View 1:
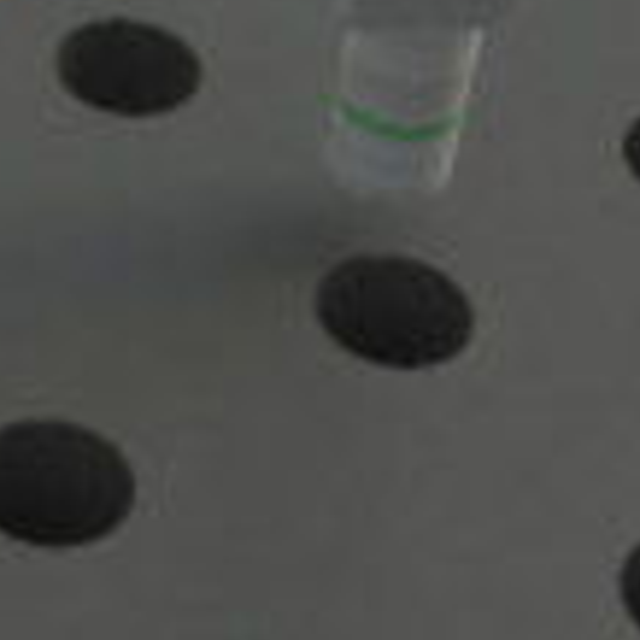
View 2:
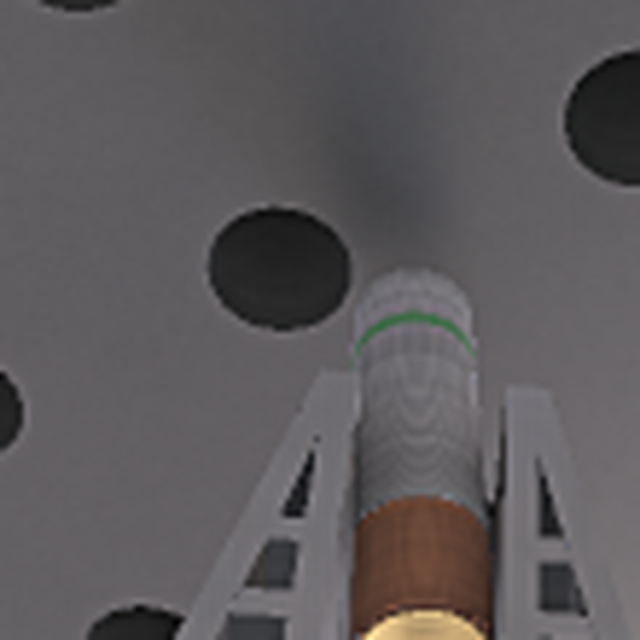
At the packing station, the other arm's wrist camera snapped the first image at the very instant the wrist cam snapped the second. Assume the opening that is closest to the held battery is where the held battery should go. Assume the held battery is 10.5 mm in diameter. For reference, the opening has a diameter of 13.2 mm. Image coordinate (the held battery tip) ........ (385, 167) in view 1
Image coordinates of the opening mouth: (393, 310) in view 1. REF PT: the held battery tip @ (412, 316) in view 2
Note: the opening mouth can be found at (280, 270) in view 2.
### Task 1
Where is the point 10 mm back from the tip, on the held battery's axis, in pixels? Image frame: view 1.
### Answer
(405, 74)

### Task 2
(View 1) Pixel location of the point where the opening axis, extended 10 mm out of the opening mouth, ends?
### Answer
(415, 222)

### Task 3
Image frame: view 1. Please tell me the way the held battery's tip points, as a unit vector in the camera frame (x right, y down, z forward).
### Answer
[-0.05, 0.76, 0.65]

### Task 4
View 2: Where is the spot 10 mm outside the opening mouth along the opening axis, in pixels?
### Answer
(270, 331)

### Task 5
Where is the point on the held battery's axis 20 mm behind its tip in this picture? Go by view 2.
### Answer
(417, 452)

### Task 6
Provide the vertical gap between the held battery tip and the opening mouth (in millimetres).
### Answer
4.7

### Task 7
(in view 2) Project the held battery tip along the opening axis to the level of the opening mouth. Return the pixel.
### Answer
(413, 288)

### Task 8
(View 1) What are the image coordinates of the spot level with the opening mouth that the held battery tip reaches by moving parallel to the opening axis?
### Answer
(376, 207)

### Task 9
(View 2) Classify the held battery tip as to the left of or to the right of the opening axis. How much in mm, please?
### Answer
12.3 mm right

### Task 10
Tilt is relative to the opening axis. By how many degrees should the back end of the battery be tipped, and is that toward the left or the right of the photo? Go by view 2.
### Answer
2°, toward the left.

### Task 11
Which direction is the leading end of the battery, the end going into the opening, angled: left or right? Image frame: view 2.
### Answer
left

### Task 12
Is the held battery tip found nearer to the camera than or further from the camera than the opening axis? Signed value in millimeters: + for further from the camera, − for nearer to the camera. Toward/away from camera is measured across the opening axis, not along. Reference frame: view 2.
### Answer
0.5

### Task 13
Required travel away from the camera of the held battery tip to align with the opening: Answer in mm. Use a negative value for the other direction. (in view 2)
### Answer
-0.5

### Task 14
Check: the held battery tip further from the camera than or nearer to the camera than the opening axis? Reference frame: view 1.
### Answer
Further

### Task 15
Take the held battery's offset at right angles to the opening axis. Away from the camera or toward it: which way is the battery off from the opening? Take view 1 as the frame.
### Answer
away
